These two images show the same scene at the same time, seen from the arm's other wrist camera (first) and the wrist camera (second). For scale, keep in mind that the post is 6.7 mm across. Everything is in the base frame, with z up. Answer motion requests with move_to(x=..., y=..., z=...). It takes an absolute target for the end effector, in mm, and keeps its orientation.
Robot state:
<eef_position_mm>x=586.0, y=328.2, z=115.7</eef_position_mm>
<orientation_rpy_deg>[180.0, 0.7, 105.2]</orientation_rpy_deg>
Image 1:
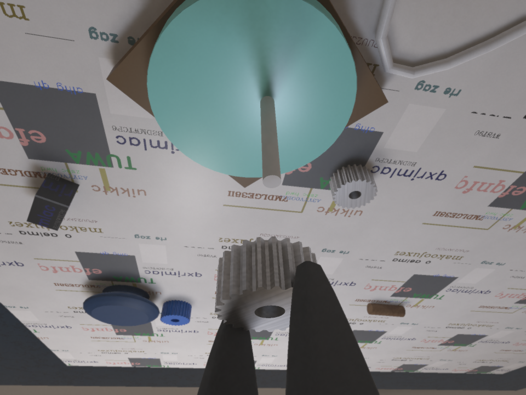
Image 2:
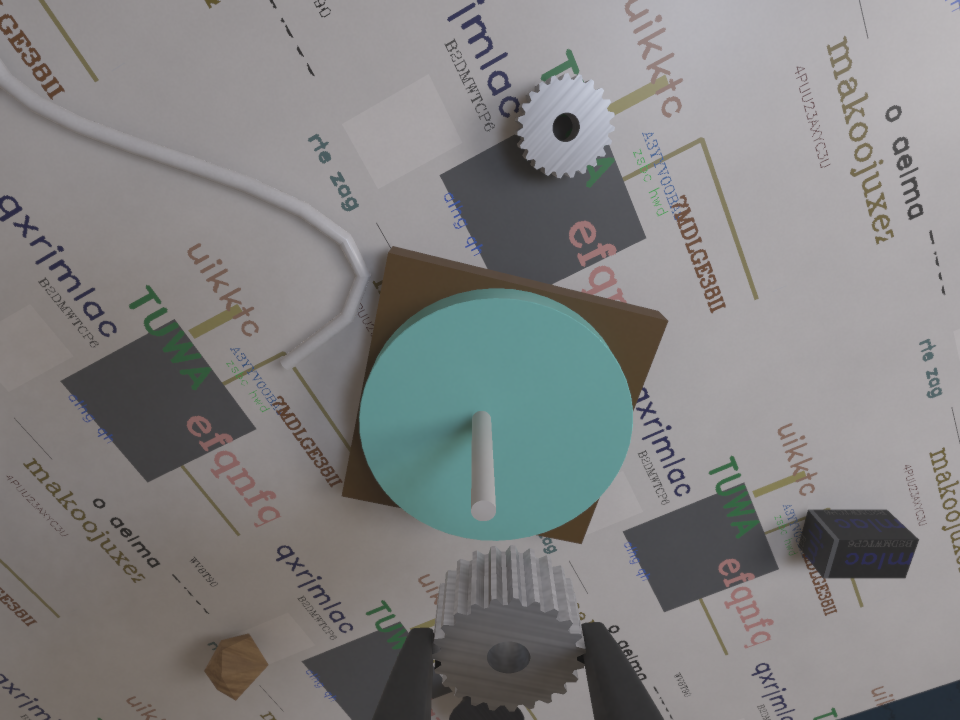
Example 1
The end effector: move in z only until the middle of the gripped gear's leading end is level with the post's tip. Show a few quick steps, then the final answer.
Now at x=586.0, y=328.2, z=115.7
Move by x=0.0, y=0.0, z=-31.5
x: 586.0 + 0.0 = 586.0
y: 328.2 + 0.0 = 328.2
z: 115.7 - 31.5 = 84.2
Final answer: move_to(x=586.0, y=328.2, z=84.2)
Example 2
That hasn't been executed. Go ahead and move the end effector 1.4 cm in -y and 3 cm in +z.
move_to(x=586.0, y=314.2, z=145.7)
